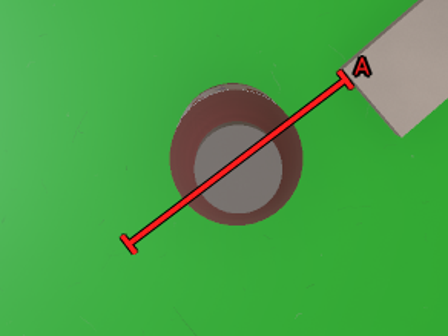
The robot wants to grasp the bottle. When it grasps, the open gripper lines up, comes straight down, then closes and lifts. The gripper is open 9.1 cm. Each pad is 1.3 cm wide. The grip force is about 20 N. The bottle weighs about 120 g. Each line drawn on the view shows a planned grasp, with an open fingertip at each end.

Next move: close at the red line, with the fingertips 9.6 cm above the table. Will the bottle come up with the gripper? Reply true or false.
true
